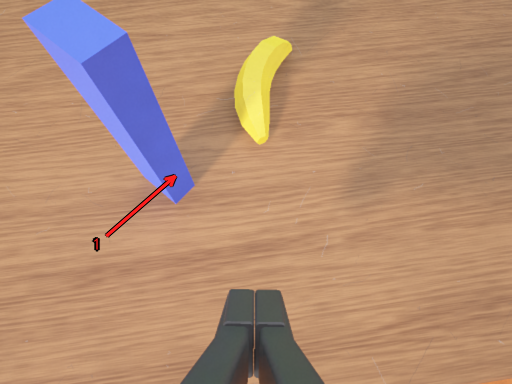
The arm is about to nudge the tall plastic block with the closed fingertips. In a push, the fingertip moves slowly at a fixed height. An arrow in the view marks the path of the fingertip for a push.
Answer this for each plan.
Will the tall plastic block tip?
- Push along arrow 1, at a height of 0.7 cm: No.
